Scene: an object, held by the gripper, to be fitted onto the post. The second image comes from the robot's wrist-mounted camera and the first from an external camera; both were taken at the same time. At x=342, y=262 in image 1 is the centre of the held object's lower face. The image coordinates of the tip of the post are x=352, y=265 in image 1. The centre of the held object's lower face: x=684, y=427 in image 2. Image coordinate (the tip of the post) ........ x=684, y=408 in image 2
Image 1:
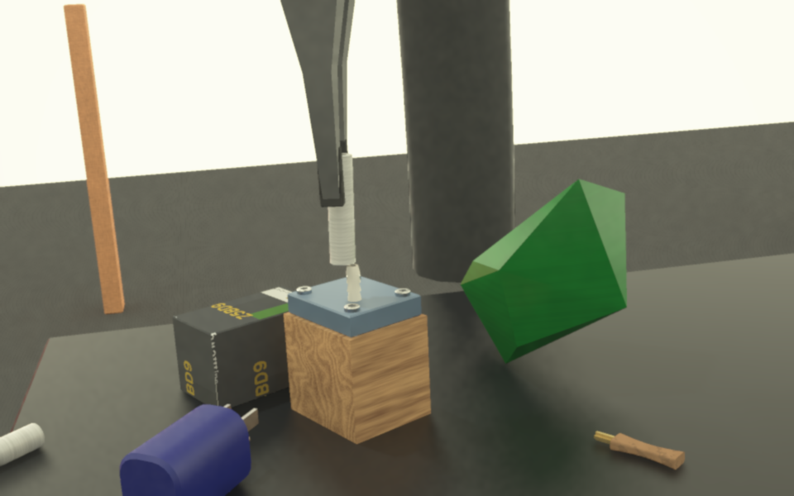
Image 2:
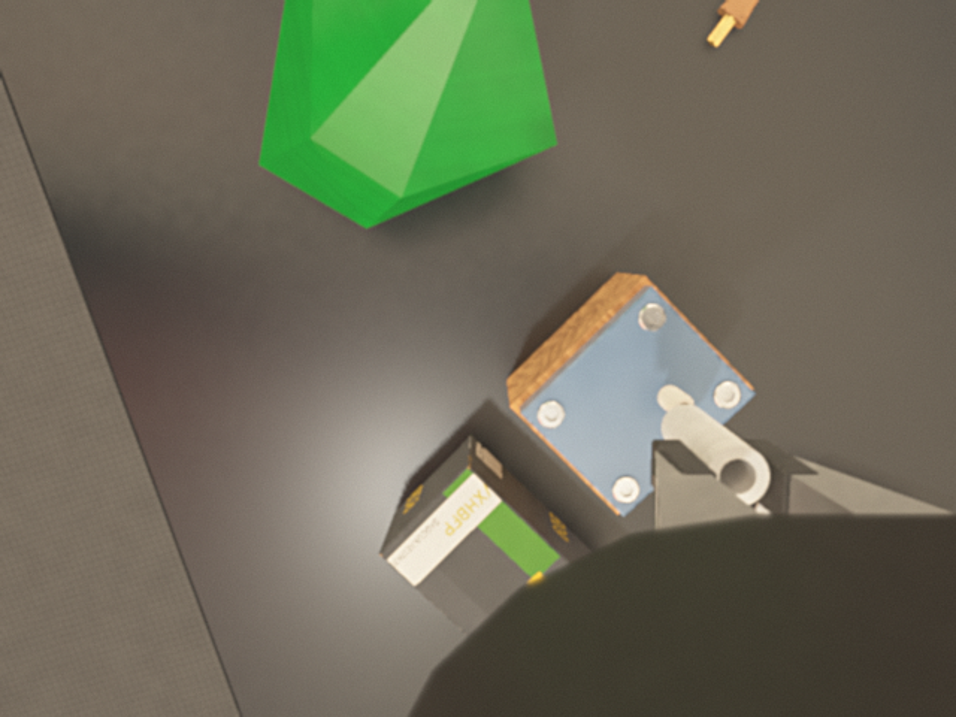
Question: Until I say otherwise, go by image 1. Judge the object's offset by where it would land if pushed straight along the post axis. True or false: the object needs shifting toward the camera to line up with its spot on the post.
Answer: True
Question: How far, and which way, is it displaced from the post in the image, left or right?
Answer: 4.0 mm left
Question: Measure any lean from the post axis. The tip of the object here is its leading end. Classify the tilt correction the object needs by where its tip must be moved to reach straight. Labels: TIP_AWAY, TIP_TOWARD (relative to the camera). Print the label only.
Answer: TIP_AWAY
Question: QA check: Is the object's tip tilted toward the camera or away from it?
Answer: The tip is tilted 2° toward the camera.
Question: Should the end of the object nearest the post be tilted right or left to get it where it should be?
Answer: right
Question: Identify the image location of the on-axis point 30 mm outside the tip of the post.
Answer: x=348, y=196
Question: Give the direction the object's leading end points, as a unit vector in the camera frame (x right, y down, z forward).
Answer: [0.02, 0.97, 0.22]
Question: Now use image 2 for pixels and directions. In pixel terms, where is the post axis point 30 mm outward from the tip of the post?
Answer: x=721, y=437
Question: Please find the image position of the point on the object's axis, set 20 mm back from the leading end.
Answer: x=704, y=445
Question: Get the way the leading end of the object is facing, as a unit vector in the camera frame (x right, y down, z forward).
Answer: [0.06, -0.10, 0.99]
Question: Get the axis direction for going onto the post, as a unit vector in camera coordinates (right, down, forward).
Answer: [0.02, -0.13, 0.99]
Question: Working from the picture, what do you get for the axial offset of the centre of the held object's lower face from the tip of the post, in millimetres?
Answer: 1.3
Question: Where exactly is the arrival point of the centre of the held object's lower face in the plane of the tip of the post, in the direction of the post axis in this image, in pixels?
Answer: x=683, y=425
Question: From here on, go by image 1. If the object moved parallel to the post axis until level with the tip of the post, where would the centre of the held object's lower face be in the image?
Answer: x=343, y=265
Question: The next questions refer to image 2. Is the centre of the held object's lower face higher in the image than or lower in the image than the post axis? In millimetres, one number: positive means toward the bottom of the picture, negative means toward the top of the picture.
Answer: 4.1
